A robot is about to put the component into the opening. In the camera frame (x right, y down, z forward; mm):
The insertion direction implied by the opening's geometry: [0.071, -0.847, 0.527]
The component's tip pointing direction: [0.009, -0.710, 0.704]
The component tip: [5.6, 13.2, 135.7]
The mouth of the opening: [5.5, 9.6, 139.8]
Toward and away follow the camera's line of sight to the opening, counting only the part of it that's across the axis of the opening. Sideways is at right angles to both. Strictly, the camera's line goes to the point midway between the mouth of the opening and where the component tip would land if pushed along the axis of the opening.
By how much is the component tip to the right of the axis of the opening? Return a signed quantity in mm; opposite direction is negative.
0.5
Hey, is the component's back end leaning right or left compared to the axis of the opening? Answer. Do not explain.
right
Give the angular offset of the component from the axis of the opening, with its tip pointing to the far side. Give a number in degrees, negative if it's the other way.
13
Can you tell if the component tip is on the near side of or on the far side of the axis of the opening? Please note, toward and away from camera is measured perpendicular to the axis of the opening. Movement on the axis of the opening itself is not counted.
near side
